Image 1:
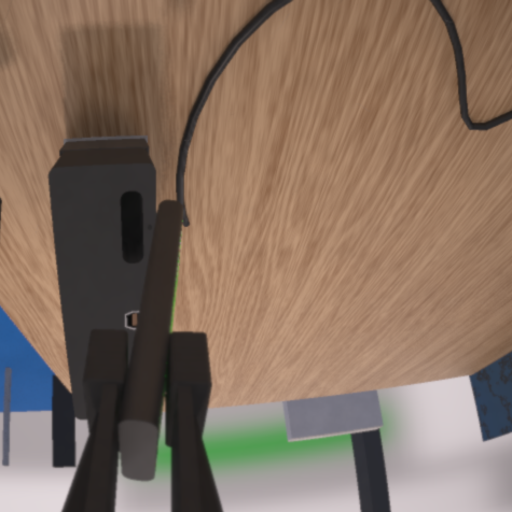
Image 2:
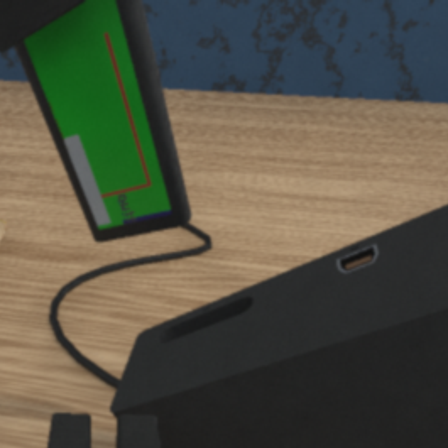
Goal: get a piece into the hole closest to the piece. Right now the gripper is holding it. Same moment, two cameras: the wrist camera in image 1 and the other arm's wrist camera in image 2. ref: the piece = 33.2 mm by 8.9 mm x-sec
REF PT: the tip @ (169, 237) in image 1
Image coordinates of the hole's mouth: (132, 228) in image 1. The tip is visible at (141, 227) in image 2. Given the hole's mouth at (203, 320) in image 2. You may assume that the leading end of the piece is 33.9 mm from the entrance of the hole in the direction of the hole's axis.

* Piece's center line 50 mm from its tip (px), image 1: (154, 340)
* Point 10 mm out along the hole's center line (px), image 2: (189, 296)
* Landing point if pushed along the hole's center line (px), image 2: (190, 308)
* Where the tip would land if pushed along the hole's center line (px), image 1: (160, 212)
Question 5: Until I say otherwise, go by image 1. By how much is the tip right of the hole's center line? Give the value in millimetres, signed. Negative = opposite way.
13.6
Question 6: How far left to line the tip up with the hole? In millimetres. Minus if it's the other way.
13.6
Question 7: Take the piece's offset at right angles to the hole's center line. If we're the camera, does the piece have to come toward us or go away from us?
away from us
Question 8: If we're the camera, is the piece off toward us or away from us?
toward us
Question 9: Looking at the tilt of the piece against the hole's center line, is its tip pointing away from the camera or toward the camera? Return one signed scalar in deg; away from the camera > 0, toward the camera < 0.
-15
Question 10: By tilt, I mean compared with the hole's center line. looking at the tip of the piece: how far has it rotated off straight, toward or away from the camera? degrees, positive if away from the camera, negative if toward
-15°
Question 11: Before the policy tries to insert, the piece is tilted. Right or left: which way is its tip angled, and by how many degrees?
Right, 14 degrees
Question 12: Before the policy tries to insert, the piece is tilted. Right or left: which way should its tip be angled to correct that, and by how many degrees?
Left, 14 degrees
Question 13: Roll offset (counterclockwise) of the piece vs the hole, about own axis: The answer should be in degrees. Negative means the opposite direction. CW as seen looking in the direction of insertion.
-2
